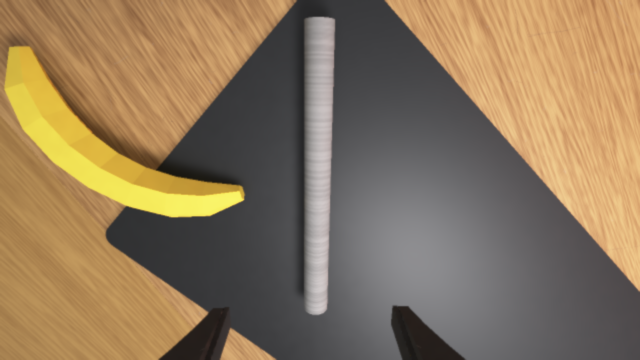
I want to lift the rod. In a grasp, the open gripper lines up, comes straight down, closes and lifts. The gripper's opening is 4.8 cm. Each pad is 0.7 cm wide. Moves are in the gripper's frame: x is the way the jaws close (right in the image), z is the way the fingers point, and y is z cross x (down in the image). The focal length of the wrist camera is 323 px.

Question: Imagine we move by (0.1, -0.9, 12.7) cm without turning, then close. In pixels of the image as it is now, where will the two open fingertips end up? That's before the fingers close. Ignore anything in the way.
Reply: (277, 168) and (349, 169)

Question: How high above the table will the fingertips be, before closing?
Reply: 0.5 cm

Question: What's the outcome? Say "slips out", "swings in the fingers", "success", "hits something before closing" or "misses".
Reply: success

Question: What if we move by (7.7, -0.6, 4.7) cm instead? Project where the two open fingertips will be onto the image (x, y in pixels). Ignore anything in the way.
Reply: (432, 226) and (540, 225)
